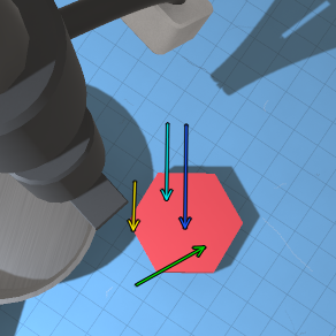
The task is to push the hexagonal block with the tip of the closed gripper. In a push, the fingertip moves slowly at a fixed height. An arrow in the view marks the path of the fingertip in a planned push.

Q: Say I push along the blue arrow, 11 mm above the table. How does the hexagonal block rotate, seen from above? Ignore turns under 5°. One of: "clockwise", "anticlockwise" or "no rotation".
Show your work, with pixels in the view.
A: The push goes from (186, 125) to (185, 227).
In the view, it goes mostly down.
The center of mass is at (185, 223).
The push's line passes through the center of mass.
Pushing down, through the center of mass, slides it with almost no turn.
Answer: no rotation
